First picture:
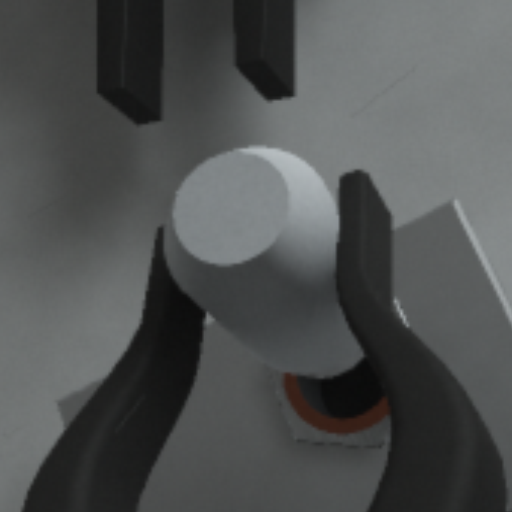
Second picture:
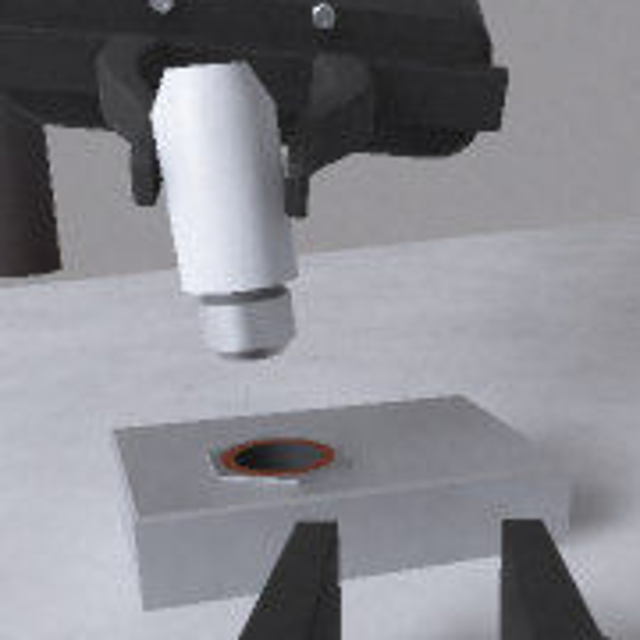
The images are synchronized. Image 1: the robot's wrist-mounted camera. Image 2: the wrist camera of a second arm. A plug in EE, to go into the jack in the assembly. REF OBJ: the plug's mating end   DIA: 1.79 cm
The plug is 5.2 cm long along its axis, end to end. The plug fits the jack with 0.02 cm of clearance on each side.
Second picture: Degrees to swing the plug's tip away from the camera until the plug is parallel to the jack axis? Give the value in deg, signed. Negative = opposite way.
0
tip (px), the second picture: [253, 353]
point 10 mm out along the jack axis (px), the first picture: [327, 356]
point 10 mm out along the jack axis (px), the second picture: [275, 410]
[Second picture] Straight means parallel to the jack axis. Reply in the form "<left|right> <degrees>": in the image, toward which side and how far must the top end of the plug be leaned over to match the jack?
right 6
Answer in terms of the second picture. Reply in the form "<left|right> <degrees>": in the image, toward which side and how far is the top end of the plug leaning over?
left 6
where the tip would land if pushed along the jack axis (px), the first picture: [363, 358]
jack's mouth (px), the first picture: [344, 369]
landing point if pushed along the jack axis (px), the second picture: [260, 459]
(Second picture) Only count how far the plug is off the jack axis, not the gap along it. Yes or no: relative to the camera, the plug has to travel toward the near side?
No
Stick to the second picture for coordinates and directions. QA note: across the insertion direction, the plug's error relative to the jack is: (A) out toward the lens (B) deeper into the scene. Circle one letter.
A
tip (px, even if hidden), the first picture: [325, 327]
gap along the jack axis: 22.1 mm
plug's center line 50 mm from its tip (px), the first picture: [234, 212]
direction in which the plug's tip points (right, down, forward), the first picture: [0.19, 0.36, 0.91]
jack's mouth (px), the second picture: [278, 456]
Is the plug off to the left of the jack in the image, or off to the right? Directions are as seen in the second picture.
It's off to the left.
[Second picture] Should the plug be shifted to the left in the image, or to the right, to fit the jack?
It should be shifted to the right.
